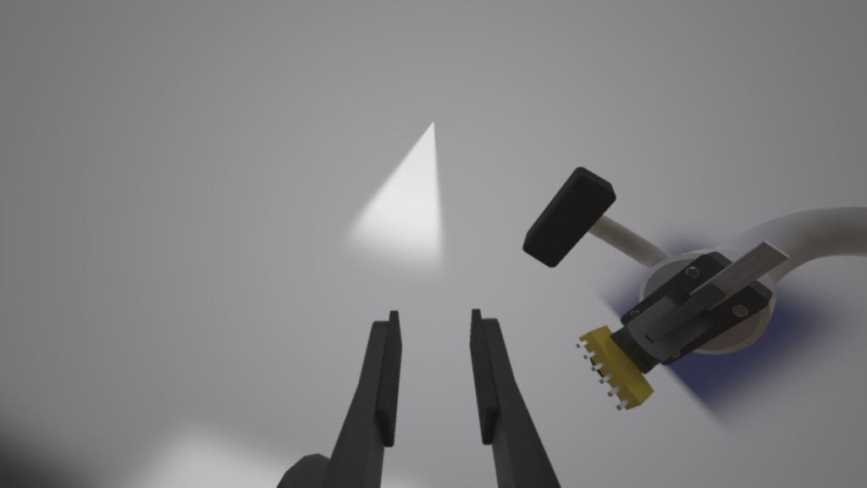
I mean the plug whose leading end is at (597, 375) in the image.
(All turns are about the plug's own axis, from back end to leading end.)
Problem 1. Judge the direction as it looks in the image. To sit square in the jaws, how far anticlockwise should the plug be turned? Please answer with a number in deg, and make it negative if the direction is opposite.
8
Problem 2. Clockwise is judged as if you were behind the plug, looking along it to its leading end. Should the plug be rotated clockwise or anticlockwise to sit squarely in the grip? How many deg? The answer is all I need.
Clockwise, 8 degrees
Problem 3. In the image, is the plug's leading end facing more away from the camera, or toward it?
Toward
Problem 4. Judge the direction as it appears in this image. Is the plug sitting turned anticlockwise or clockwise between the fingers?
Clockwise
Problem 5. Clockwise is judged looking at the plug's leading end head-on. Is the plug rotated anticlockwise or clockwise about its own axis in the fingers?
Clockwise
